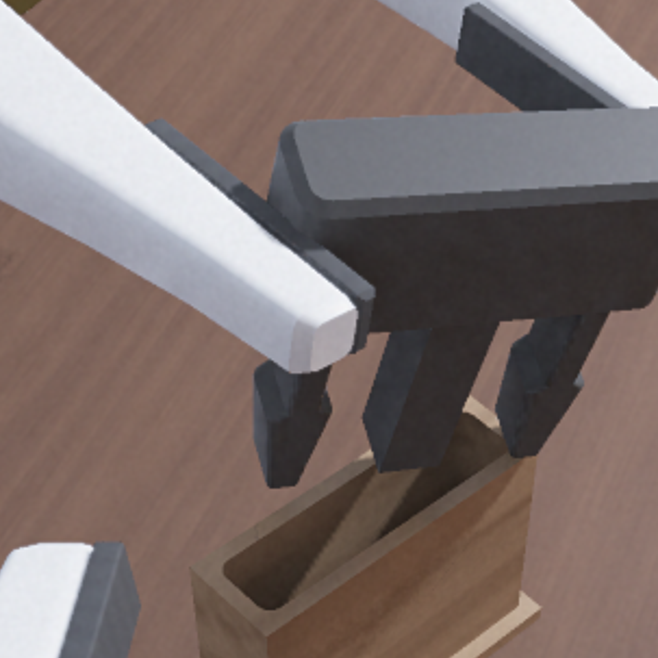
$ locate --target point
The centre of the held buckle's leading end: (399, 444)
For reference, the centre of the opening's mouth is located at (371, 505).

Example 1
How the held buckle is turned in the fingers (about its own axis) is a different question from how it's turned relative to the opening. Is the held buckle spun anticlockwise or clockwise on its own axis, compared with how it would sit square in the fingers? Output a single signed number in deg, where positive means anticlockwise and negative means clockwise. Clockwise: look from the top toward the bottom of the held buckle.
-25

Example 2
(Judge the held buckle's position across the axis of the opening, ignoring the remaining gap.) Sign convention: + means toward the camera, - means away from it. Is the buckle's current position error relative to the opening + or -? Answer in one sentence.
The error is -.

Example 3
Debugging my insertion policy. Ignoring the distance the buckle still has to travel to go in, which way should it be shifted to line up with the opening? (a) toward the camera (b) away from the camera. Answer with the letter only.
a

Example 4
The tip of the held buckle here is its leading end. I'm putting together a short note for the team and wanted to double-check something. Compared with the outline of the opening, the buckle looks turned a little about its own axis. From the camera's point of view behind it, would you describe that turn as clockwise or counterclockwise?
Clockwise

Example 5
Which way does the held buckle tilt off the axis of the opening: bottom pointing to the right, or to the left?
Left

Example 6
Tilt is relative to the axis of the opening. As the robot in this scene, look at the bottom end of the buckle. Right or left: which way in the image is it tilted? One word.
left

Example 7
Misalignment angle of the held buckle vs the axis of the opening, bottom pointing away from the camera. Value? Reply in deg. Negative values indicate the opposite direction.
10

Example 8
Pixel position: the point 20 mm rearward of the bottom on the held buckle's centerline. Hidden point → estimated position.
(442, 331)

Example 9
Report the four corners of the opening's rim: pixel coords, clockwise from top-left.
(215, 568), (462, 406), (514, 447), (268, 616)

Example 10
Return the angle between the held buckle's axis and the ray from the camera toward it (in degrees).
35

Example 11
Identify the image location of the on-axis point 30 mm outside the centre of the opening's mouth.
(373, 285)

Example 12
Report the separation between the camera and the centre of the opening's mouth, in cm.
17.8 cm

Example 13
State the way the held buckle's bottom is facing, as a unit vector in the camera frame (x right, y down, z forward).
[-0.29, 0.44, 0.85]

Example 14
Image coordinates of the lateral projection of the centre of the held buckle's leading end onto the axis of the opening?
(371, 483)

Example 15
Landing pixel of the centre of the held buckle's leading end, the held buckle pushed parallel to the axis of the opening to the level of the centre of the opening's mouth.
(398, 465)
